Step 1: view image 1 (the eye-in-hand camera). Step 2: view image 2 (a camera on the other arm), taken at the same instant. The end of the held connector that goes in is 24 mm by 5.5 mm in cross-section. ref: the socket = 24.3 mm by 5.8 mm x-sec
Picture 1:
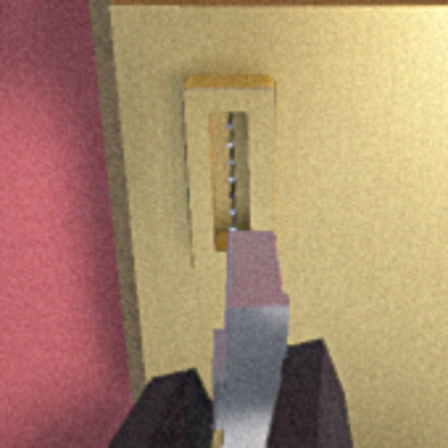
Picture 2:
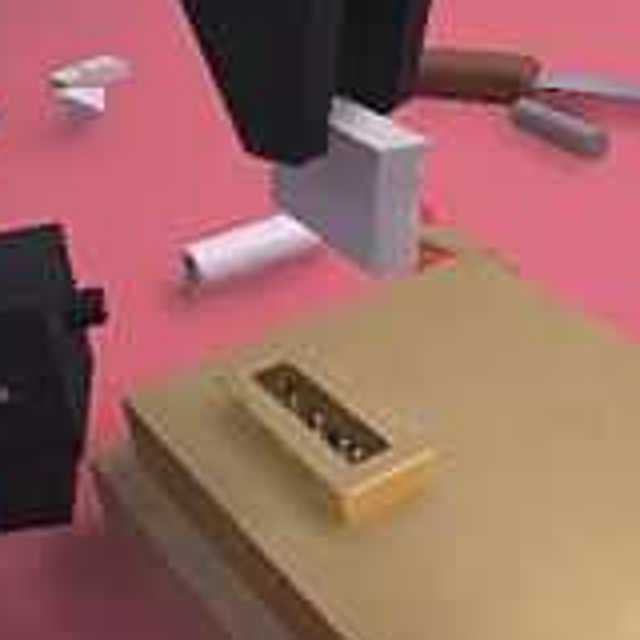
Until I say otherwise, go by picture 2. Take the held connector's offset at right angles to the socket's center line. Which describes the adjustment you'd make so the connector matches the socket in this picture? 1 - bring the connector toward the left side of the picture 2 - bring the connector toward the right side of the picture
1
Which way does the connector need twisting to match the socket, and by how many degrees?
Counterclockwise, 4°
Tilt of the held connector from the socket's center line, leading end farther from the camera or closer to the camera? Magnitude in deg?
3° closer
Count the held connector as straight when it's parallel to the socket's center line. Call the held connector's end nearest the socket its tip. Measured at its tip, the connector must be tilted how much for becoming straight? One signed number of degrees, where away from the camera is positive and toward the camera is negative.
+3°
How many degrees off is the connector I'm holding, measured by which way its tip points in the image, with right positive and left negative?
-5°
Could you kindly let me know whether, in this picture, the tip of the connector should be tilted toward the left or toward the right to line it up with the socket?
The tip should be tilted toward the right.
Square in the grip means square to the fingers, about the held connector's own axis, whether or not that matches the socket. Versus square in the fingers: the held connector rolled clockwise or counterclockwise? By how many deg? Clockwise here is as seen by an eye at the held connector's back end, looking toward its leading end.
22° clockwise
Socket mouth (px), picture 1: (230, 184)
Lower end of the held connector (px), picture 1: (246, 311)
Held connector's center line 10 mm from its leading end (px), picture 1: (251, 372)
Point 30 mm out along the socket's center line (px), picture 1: (213, 321)
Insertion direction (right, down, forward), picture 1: [-0.05, -0.39, 0.92]
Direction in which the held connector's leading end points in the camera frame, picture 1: [-0.15, -0.39, 0.91]
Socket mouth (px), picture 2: (317, 409)
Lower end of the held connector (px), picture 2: (339, 234)
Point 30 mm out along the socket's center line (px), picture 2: (293, 192)
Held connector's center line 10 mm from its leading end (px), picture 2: (339, 151)
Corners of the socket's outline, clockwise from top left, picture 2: (249, 375), (286, 359), (393, 446), (353, 466)
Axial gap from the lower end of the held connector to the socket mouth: 24.7 mm
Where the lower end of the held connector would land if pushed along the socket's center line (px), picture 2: (354, 409)
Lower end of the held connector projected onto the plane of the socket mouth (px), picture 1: (254, 202)
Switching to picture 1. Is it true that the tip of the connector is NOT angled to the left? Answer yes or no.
no
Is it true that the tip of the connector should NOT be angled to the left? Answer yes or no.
yes
